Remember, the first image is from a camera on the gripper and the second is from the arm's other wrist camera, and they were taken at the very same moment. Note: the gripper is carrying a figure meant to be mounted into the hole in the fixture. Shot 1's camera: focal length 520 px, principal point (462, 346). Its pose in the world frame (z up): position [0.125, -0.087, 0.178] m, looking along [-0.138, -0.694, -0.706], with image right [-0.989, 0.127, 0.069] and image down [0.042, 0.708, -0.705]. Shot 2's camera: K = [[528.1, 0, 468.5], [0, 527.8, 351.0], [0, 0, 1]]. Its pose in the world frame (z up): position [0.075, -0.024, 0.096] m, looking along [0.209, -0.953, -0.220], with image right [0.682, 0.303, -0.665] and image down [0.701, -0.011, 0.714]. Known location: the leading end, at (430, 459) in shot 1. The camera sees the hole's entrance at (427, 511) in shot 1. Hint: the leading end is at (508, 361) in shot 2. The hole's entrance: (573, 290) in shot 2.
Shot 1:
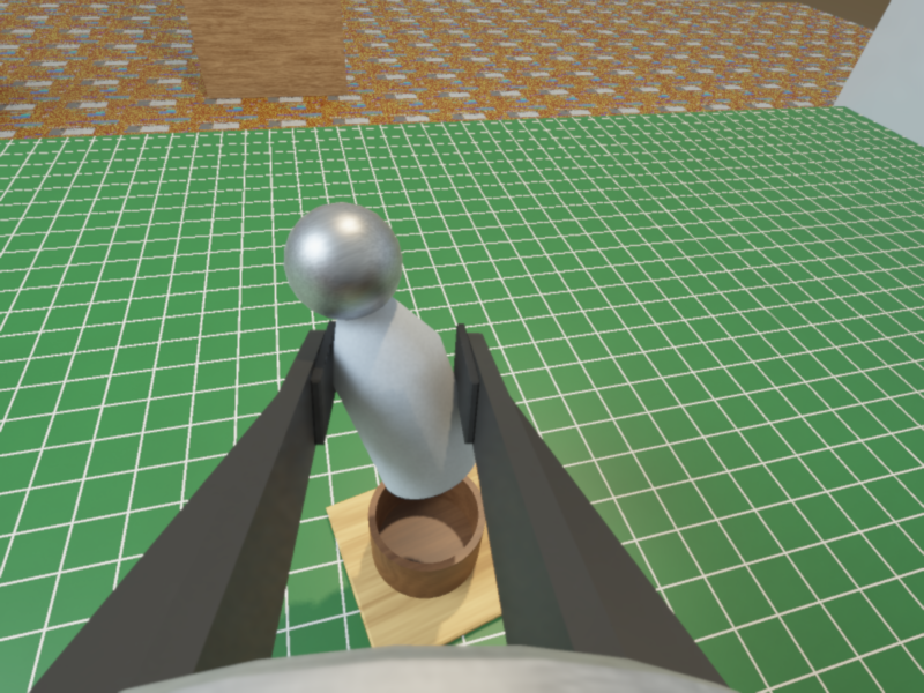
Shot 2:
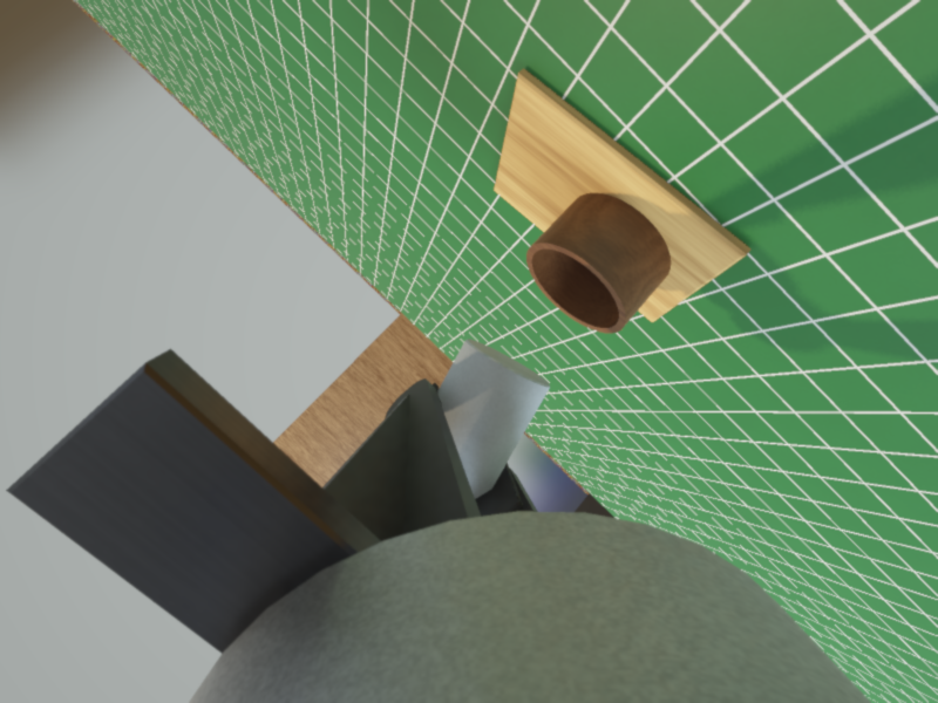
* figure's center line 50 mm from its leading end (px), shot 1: (360, 298)
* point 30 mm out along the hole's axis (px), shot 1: (429, 457)
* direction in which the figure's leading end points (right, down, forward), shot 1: [0.28, 0.82, 0.50]
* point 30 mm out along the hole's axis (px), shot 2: (507, 362)
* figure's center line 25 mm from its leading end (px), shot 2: (466, 436)
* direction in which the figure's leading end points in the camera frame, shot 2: [0.48, -0.87, -0.12]
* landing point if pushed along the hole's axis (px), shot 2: (573, 289)
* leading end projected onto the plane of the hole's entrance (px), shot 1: (428, 512)

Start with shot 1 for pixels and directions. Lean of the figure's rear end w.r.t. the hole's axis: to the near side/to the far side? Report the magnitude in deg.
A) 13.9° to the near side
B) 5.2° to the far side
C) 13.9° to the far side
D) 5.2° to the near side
C

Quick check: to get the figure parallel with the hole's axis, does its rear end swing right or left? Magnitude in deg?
right, 20.0°

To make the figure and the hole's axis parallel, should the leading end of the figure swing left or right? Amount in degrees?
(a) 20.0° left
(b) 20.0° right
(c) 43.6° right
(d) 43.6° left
a

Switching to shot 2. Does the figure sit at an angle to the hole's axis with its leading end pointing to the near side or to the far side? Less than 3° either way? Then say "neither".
near side
